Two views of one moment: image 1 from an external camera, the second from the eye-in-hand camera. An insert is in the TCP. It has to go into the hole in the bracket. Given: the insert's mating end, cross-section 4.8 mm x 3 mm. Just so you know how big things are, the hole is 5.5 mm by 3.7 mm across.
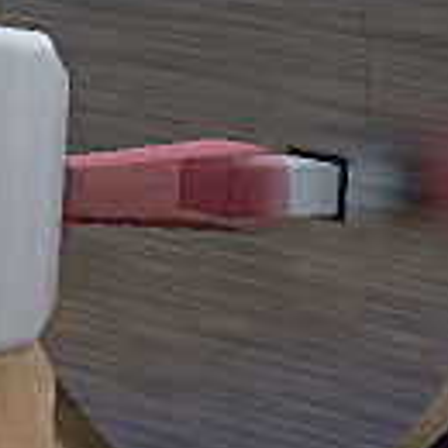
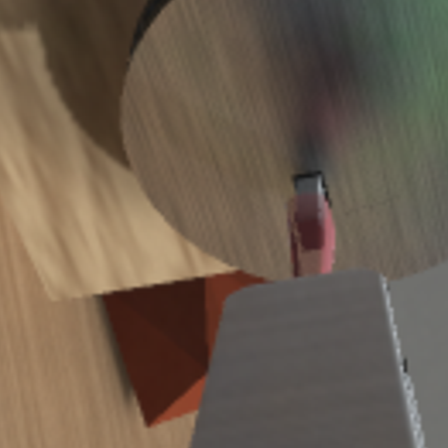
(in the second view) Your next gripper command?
It's lined up and straight, so push it straight in.

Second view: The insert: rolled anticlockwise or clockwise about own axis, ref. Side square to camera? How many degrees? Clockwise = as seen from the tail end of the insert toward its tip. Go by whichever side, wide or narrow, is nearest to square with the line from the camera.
Anticlockwise, 13 degrees
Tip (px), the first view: [313, 184]
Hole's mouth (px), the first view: [315, 184]
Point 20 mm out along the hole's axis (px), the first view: [55, 191]
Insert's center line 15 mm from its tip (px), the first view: [121, 189]
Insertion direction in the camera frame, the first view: [0.77, -0.05, 0.64]
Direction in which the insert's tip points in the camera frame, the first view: [0.77, -0.05, 0.64]
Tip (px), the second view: [311, 191]
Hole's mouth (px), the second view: [311, 191]
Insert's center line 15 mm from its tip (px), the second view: [310, 270]
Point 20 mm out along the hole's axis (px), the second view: [310, 297]
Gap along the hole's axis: 0.2 mm
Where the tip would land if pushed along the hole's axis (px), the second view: [311, 191]
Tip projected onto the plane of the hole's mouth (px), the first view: [315, 184]
